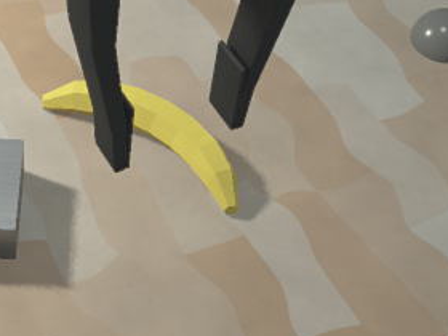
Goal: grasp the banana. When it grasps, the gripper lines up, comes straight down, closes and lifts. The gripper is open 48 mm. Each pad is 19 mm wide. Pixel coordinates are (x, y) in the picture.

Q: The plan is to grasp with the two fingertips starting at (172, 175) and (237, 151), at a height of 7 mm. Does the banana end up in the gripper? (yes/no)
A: yes
